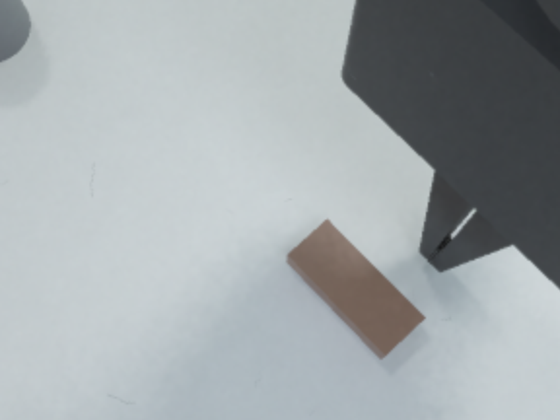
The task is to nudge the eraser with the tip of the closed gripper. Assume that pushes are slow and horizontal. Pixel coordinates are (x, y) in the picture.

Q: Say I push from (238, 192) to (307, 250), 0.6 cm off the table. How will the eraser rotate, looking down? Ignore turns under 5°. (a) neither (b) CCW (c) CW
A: a
